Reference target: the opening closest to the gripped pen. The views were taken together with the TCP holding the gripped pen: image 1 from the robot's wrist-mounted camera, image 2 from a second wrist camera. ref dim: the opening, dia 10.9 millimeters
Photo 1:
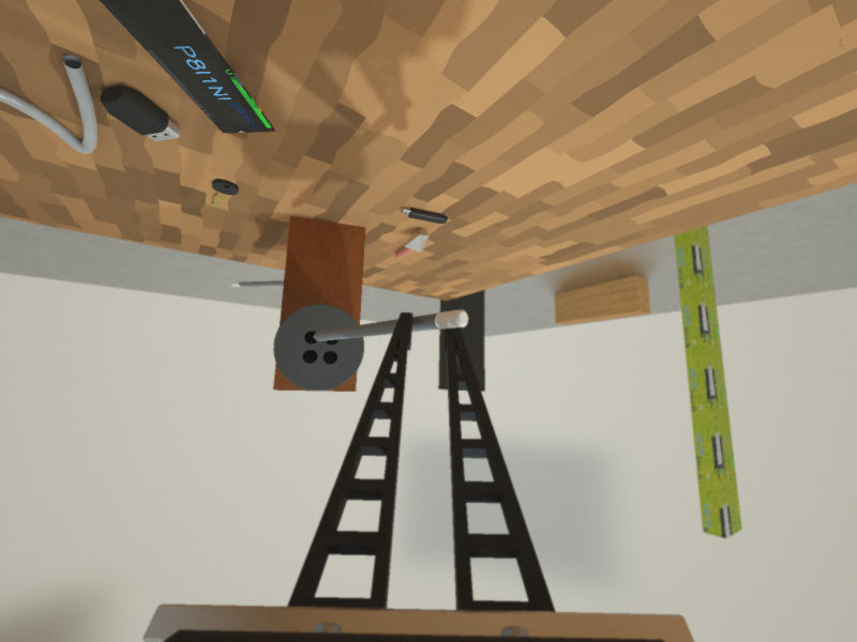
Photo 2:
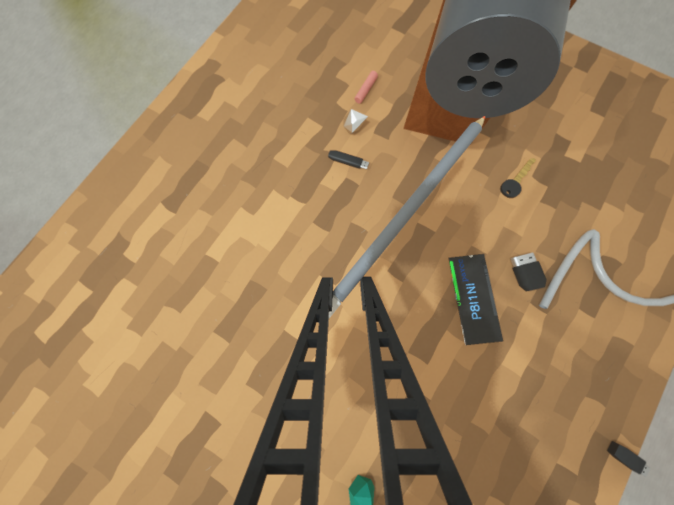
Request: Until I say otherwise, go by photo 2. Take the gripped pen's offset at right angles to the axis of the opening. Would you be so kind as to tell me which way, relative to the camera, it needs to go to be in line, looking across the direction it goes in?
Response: Away from the camera

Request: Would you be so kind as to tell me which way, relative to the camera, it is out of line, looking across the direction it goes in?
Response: Toward the camera

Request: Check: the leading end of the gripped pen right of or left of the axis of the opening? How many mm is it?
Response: 0.6 mm left

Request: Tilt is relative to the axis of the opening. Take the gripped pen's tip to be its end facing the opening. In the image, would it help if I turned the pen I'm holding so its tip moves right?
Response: No

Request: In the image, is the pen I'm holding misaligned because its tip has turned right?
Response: Yes

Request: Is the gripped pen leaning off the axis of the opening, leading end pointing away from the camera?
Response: Yes

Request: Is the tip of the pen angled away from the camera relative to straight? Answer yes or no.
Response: yes
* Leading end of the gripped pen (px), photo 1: [313, 336]
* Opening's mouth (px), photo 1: [311, 336]
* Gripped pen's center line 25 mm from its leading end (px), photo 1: [329, 334]
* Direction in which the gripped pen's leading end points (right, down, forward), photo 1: [-0.65, 0.09, 0.75]
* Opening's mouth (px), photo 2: [491, 89]
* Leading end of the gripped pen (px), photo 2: [484, 116]
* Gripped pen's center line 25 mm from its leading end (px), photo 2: [460, 146]
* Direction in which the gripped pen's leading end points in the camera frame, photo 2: [0.64, -0.75, 0.17]
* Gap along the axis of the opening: 21.9 mm
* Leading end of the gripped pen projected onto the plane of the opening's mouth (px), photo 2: [491, 85]
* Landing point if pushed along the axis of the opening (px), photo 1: [313, 340]

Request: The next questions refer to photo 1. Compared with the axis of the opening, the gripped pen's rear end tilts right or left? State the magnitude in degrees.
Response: 23 degrees right
